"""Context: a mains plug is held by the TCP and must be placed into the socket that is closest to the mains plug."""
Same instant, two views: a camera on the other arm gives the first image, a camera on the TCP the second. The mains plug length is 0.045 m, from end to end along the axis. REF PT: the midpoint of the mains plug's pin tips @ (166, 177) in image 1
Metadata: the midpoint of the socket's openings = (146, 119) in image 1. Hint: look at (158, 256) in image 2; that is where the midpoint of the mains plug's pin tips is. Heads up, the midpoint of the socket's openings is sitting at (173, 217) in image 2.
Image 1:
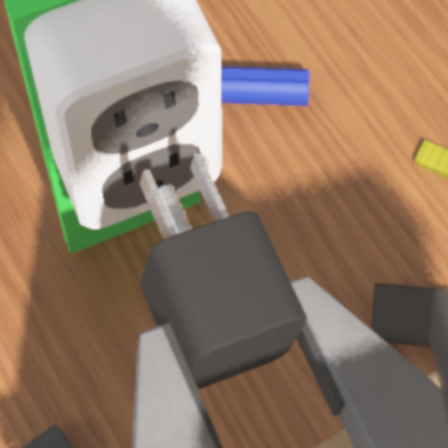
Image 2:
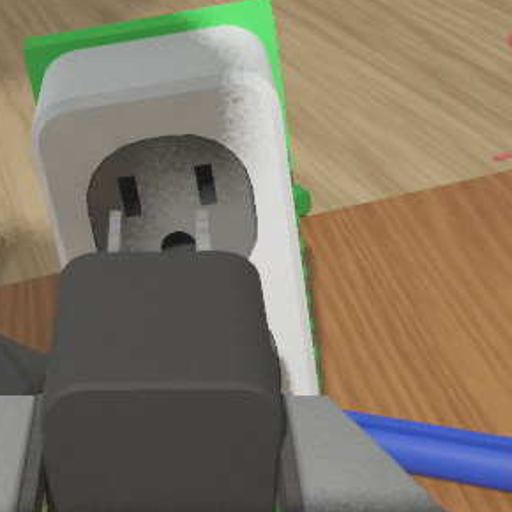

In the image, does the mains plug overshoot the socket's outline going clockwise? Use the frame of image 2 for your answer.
Yes.
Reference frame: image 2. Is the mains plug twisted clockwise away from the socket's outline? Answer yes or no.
Yes
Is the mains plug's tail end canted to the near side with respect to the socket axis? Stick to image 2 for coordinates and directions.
No
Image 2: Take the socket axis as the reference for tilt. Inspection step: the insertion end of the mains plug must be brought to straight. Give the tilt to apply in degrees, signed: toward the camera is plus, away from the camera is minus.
-1.7°
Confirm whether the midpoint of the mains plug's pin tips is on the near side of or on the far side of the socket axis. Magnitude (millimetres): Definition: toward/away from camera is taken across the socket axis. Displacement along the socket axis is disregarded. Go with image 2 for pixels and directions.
Near side, 3.5 mm
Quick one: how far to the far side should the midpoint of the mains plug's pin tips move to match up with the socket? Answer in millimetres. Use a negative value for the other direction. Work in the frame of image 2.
+3.5
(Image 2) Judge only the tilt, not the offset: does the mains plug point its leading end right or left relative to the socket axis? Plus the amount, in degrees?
Left, 0.2°
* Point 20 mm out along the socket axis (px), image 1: (177, 189)
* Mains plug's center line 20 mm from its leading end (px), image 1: (199, 253)
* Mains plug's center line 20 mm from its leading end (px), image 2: (159, 338)
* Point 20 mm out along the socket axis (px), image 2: (175, 283)
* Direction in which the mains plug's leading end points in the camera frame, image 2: [-0.01, -0.49, 0.87]
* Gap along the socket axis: 17.8 mm
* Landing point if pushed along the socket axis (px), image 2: (158, 199)
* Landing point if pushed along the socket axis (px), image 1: (138, 114)
